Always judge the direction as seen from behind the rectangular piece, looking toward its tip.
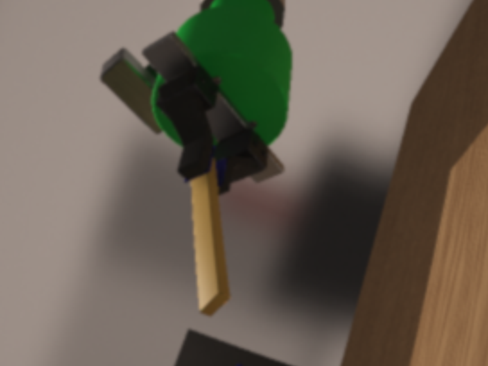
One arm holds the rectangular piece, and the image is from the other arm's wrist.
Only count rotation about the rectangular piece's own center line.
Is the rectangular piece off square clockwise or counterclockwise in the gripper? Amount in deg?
clockwise, 18 degrees
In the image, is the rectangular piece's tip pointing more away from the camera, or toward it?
toward
